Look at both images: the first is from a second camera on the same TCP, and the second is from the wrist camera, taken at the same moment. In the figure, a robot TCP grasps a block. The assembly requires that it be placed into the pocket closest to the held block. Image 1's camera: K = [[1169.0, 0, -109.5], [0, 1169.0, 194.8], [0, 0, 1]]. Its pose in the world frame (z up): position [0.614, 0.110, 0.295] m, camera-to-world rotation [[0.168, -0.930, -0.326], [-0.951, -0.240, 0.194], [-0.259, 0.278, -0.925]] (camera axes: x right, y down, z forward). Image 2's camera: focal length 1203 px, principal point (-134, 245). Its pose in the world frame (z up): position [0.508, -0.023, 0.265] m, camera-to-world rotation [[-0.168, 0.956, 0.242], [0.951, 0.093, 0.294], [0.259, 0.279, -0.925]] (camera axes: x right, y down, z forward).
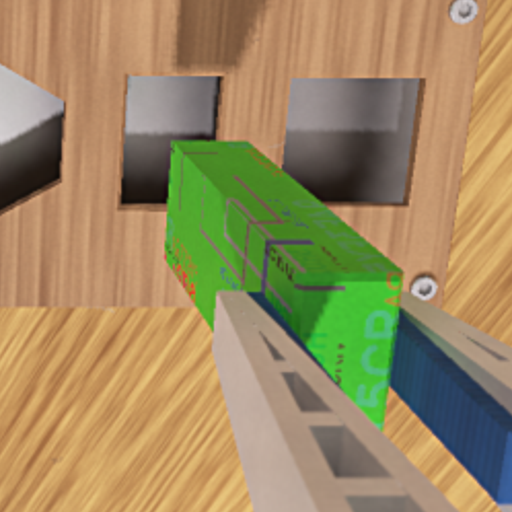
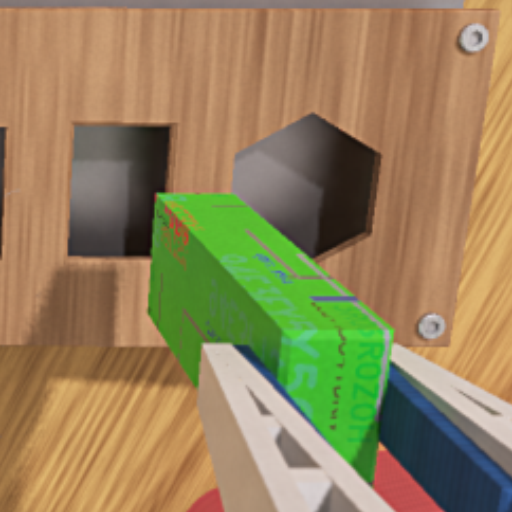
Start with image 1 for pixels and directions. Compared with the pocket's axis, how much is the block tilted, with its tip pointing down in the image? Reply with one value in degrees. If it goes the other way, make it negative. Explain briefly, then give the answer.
Tip at (203, 198)
50 mm back along its center line: (292, 299)
If it were straight, that would be at (292, 299)
The difference has a component of 0.0 px up in the image
At about 6.47 px/mm, that's 0.0 / 6.47 = 0.0 mm
Its tail end leans asin(0.0 / 50) = 0° that way
=> 0
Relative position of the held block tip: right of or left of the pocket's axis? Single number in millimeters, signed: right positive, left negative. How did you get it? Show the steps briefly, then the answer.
Tip at (203, 198), pocket at (172, 143)
Gap along the axis ≈ 42.2 mm
Pushed straight in, it lands at (154, 143)
Its miss has a component of 17.4 px left
Scale that way ≈ 4.54 px/mm
Offset = 17.4 / 4.54 = 3.8 mm
=> -3.8
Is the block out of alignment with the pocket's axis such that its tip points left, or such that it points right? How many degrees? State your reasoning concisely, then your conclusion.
Tip at (203, 198)
50 mm back along its center line: (292, 299)
If it were straight, that would be at (292, 299)
The difference has a component of 0.0 px left
At about 6.9 px/mm, that's 0.0 / 6.9 = 0.0 mm
Its tail end leans asin(0.0 / 50) = 0° that way
=> 0°
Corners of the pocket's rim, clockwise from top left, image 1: (128, 76), (225, 76), (213, 207), (120, 207)
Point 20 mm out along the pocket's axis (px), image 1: (194, 167)
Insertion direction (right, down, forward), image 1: [0.00, -0.29, 0.96]
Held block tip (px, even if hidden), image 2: (188, 252)
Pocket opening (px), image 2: (119, 194)
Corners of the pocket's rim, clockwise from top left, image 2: (74, 126), (173, 126), (163, 261), (67, 260)
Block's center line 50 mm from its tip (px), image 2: (279, 357)
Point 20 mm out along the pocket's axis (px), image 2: (140, 219)
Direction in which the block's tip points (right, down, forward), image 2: [0.00, -0.29, 0.96]
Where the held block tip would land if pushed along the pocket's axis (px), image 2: (137, 194)
